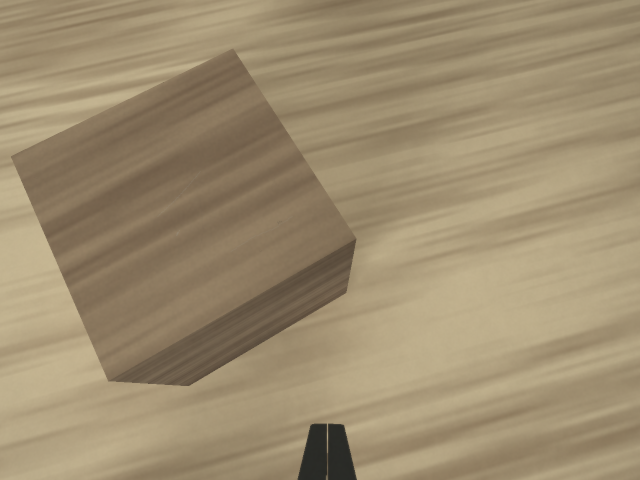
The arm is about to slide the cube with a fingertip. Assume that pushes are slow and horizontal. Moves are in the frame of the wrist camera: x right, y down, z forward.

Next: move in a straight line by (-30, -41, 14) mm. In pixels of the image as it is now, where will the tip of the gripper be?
(204, 241)

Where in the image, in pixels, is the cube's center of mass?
(208, 236)

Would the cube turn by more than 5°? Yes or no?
No

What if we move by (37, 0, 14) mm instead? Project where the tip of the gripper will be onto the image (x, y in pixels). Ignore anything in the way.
(476, 408)

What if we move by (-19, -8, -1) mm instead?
(237, 394)

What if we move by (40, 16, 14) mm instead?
(487, 473)

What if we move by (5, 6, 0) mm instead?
(351, 456)

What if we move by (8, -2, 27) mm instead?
(355, 383)
